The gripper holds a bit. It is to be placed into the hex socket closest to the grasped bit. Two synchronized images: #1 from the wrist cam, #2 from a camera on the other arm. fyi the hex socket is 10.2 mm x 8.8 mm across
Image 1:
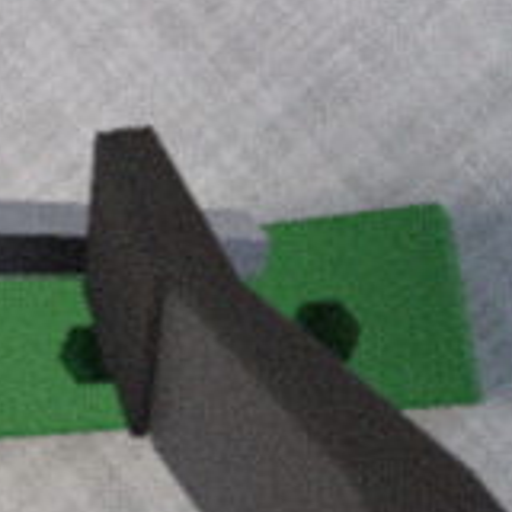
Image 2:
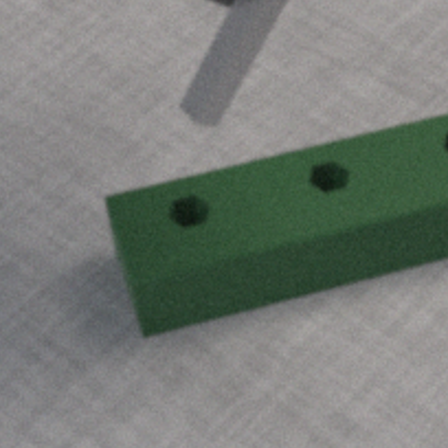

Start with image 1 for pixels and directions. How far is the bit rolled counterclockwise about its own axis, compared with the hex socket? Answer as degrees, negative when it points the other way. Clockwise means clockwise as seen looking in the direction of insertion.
1
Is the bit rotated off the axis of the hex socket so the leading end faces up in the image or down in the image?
Up
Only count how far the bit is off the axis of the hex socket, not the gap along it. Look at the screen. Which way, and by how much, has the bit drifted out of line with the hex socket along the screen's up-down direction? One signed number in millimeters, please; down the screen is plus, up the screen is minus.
-8.9 mm
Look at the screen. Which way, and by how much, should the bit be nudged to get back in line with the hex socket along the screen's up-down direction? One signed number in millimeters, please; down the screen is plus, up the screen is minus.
+8.9 mm
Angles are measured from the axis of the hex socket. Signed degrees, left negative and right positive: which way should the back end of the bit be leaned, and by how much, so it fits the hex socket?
+30°
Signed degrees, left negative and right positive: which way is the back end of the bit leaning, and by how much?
-30°
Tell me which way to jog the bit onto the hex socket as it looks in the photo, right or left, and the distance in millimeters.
Right, 3.3 millimeters
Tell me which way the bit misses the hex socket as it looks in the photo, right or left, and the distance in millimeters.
Left, 3.3 millimeters
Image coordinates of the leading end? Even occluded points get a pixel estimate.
(241, 246)
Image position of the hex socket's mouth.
(324, 332)
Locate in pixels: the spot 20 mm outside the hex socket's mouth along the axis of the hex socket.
(299, 326)
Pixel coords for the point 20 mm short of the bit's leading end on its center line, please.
(120, 243)
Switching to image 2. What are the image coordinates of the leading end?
(199, 113)
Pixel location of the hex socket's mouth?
(189, 211)
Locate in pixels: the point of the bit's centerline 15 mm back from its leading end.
(232, 51)
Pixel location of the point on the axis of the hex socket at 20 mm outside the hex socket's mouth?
(181, 145)
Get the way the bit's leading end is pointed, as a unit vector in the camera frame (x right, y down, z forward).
[-0.47, 0.58, 0.67]
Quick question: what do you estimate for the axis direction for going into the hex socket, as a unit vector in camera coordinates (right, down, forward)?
[0.01, 0.51, 0.86]
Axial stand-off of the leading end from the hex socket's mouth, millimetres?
36.4 mm
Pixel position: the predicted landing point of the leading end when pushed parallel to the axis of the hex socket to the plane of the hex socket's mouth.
(211, 238)
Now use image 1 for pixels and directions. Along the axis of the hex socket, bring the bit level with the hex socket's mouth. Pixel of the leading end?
(294, 268)
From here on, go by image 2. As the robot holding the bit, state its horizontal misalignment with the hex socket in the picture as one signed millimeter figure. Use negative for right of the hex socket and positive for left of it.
-4.3 mm
